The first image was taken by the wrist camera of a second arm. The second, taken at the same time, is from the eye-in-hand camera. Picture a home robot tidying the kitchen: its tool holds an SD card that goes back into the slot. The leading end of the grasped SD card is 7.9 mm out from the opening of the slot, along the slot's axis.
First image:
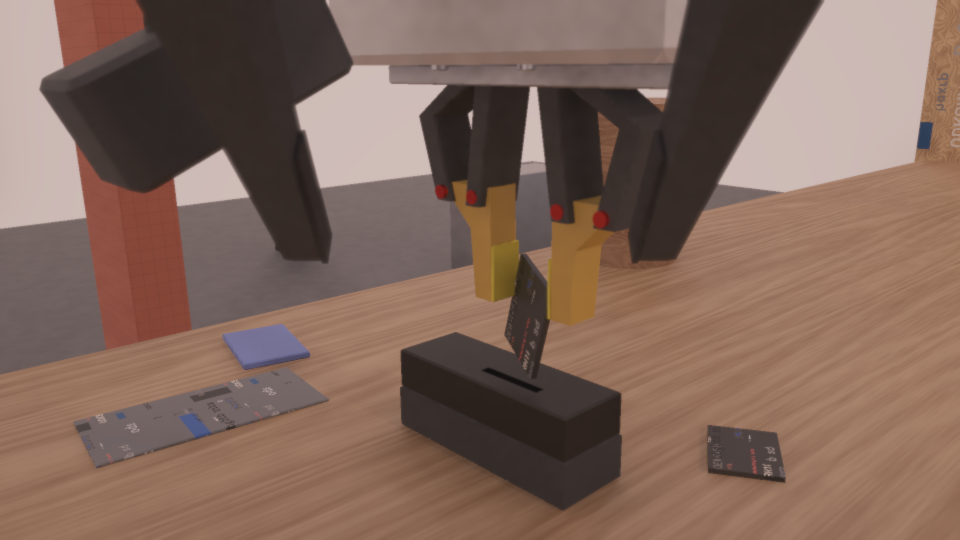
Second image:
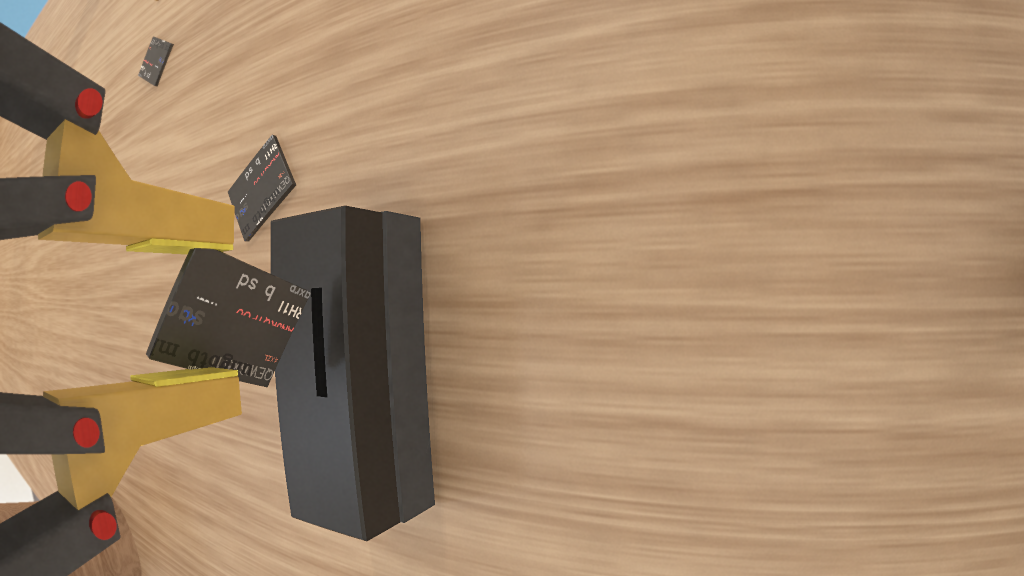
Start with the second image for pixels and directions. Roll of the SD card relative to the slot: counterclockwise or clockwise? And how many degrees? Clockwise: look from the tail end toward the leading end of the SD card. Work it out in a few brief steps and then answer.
Across its leading end, its midline runs from (265, 385) to (309, 291)
Matched to the slot, that would run from (278, 391) to (295, 287)
So it's rolled about 23° clockwise
Answer: 23° clockwise

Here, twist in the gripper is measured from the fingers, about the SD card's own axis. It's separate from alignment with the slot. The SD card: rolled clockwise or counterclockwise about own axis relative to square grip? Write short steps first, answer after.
Across its leading end, its midline runs from (265, 385) to (309, 291)
Square in the fingers, that would run from (278, 391) to (295, 287)
So it's rolled about 24° clockwise
Answer: Clockwise

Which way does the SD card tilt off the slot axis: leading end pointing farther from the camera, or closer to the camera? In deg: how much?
4° farther

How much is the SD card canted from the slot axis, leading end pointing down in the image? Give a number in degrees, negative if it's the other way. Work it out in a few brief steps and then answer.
Leading end at (286, 338)
30 mm back along its center line: (178, 302)
If it were straight, that would be at (171, 348)
The difference has a component of 45.6 px up in the image
At about 5.38 px/mm, that's 45.6 / 5.38 = 8.5 mm
Its tail end leans asin(8.5 / 30) = 16° that way, so its leading end points down in the image
Answer: 16

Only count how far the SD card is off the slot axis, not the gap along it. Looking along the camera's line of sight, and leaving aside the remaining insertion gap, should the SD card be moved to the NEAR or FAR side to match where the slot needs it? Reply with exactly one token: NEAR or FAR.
NEAR

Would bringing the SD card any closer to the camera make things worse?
No
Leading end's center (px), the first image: (519, 356)
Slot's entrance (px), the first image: (511, 379)
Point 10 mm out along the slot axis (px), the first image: (511, 351)
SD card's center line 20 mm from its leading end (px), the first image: (530, 305)
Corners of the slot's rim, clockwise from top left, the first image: (480, 370), (488, 367), (544, 389), (536, 392)
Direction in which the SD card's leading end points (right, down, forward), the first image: [-0.15, 0.86, 0.49]
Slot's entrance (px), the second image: (318, 342)
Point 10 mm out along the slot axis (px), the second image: (286, 346)
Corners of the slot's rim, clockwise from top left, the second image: (310, 288), (321, 287), (327, 397), (316, 396)
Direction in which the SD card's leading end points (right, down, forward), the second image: [0.37, 0.29, 0.88]
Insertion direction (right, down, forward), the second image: [0.43, 0.00, 0.90]
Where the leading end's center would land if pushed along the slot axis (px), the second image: (311, 336)
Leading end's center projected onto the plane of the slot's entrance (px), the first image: (519, 378)
